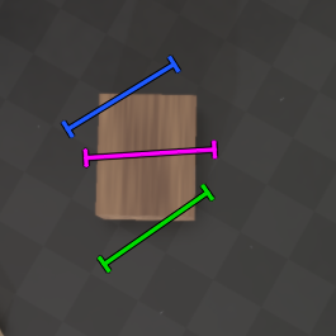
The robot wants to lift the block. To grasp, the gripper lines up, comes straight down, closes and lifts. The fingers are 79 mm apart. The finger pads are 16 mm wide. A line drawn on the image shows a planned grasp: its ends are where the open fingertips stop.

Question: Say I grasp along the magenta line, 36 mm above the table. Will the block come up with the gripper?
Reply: Yes
